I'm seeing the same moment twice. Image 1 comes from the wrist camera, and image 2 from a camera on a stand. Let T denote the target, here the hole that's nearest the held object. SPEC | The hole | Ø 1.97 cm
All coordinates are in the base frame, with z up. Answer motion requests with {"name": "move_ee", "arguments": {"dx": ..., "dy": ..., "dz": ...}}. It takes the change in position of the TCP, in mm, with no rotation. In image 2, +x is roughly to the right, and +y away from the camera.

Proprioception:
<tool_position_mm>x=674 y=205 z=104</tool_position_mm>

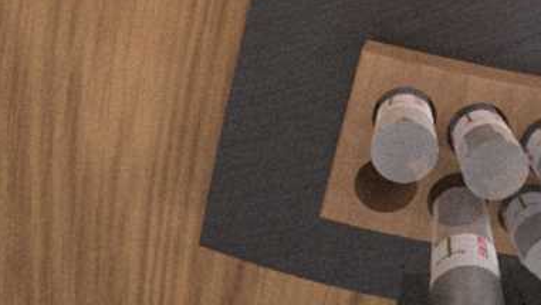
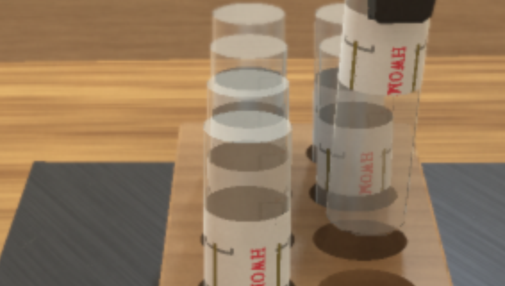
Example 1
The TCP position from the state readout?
x=674 y=205 z=104
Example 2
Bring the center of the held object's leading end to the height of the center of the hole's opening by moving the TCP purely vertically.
{"name": "move_ee", "arguments": {"dx": 0, "dy": 0, "dz": -4}}
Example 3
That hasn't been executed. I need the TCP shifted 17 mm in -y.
{"name": "move_ee", "arguments": {"dx": 0, "dy": -17, "dz": 0}}
